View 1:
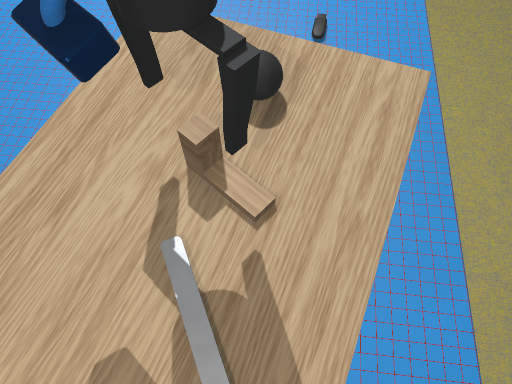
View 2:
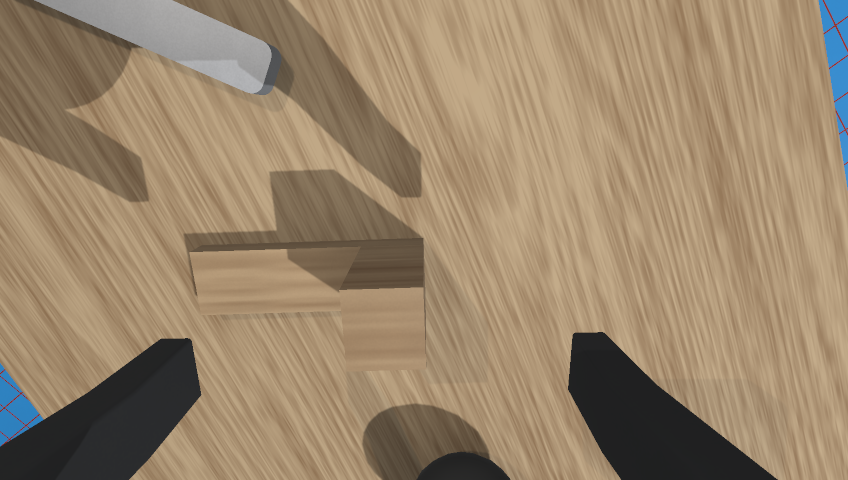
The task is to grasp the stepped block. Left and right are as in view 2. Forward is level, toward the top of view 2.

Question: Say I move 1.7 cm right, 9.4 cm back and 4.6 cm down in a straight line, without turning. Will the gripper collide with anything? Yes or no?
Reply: No
